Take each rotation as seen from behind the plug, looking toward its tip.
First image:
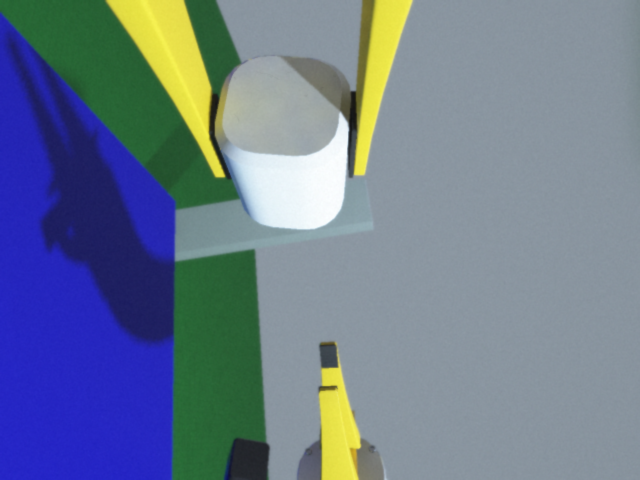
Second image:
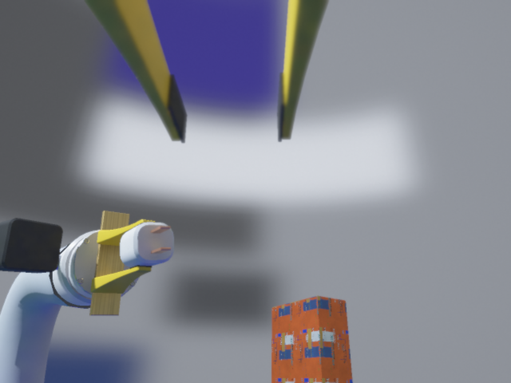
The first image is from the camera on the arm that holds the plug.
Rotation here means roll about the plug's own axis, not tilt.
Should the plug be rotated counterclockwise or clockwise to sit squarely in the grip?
Counterclockwise
